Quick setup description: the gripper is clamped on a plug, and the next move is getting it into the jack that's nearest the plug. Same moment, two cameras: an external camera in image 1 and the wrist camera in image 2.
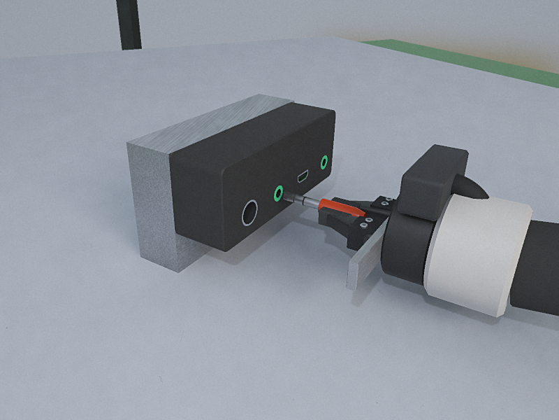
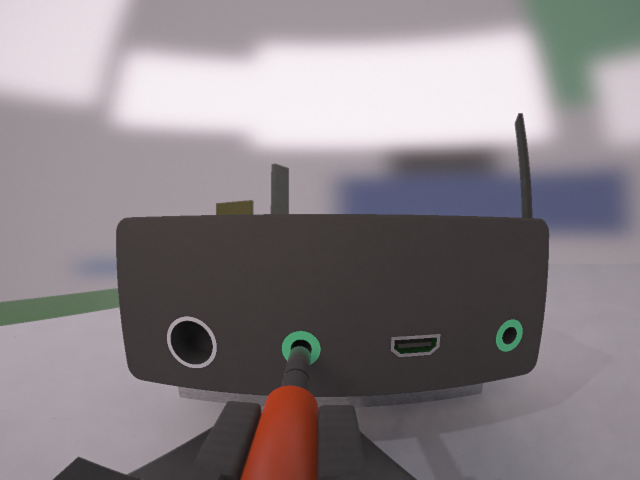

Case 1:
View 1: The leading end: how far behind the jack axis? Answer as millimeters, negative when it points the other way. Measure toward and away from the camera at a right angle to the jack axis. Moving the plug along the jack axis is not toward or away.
0.0
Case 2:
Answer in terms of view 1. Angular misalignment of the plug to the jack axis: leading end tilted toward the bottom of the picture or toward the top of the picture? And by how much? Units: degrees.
down, 0.1 degrees
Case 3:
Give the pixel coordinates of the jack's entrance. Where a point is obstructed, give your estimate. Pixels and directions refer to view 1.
(278, 193)
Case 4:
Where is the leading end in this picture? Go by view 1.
(284, 195)
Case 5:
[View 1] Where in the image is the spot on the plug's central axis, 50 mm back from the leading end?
(347, 213)
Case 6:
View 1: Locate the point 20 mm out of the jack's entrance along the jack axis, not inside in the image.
(302, 200)
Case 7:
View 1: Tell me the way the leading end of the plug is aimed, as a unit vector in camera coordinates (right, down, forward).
[-0.85, -0.26, 0.45]
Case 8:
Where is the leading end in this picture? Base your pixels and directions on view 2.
(300, 355)
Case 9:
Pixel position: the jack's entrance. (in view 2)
(301, 349)
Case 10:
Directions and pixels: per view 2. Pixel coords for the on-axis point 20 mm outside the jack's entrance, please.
(296, 377)
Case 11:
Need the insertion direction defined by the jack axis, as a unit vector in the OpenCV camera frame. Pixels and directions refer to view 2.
[0.00, -0.02, 1.00]
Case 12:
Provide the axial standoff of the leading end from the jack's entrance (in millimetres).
5.0 mm
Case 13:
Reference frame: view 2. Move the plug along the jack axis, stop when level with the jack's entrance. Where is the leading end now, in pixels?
(301, 349)
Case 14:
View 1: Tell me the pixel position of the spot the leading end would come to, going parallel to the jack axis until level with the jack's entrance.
(278, 193)
